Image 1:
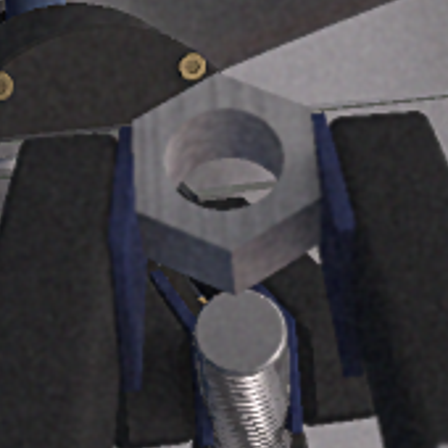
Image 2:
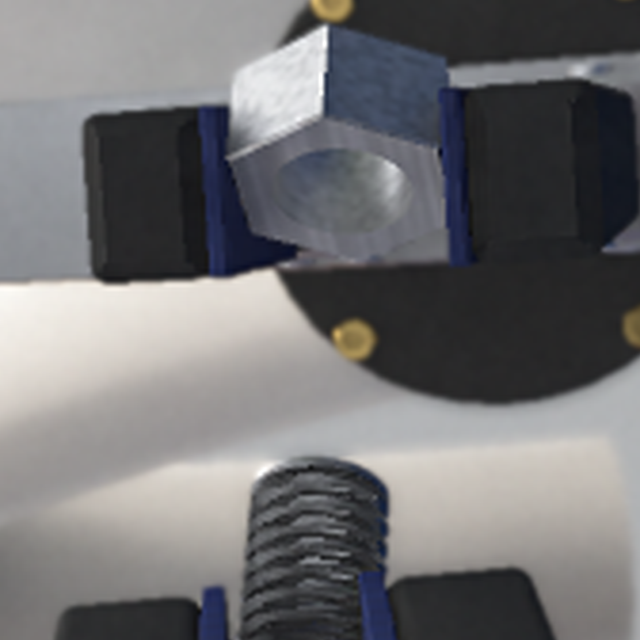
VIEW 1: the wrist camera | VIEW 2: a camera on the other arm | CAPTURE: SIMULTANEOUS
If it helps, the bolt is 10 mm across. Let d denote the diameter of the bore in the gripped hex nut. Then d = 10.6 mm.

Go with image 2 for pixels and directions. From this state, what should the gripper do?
It's lined up and straight, so slide it straight on.
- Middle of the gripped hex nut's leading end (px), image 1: x=228, y=207
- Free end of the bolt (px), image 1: x=239, y=330
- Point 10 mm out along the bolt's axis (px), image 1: x=235, y=285
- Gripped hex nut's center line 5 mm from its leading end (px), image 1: x=226, y=178
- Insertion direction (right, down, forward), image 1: [0.08, 0.62, 0.78]
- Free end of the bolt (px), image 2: x=320, y=490
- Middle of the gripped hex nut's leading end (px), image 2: x=342, y=192
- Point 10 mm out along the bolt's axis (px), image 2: x=329, y=369
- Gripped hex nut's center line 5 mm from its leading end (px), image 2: x=346, y=139
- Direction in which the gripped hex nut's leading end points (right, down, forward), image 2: [-0.10, 0.82, -0.56]
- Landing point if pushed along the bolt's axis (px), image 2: x=321, y=490
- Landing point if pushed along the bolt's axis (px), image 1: x=239, y=330
